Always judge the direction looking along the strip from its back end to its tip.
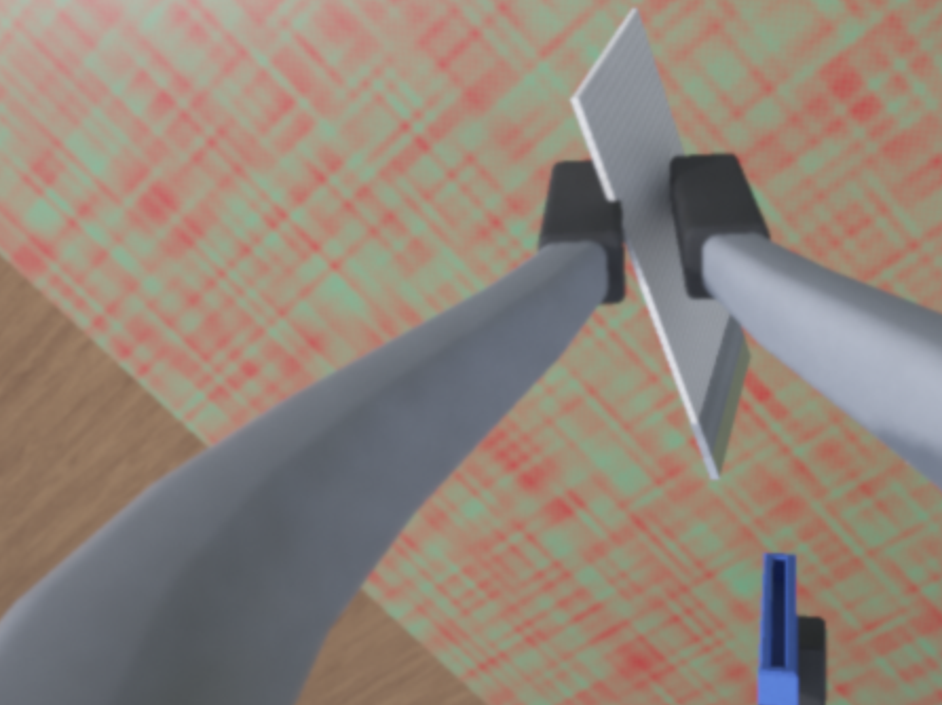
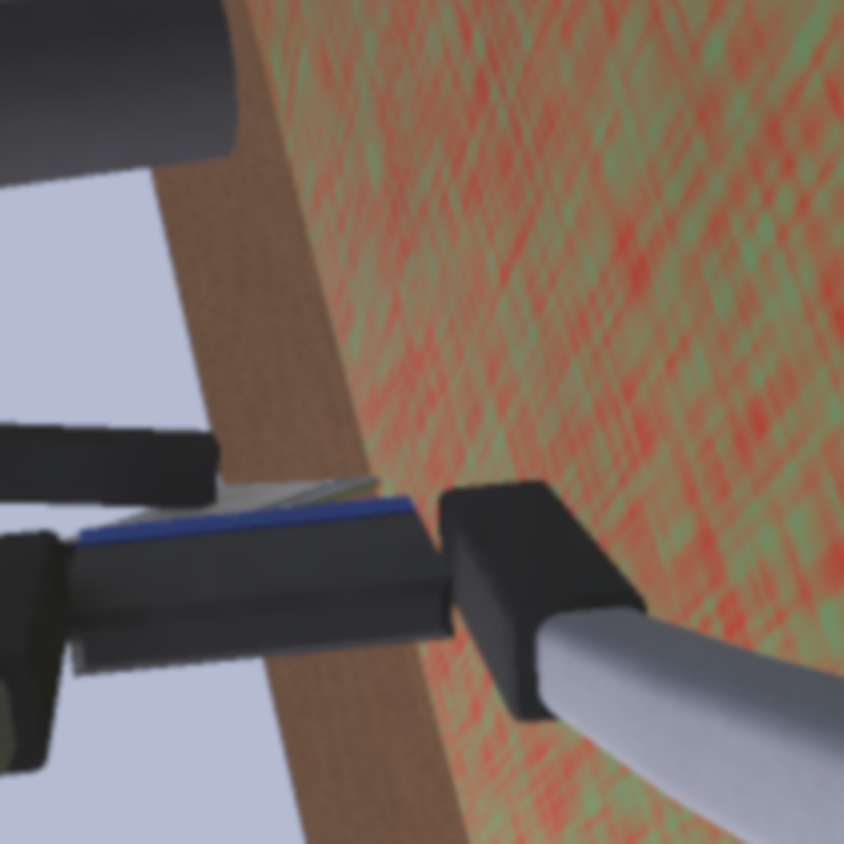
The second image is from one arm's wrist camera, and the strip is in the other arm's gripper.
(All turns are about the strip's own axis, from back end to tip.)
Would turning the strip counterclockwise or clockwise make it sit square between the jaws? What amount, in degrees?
17 degrees counterclockwise
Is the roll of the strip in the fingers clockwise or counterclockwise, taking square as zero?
clockwise
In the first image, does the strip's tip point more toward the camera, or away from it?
away
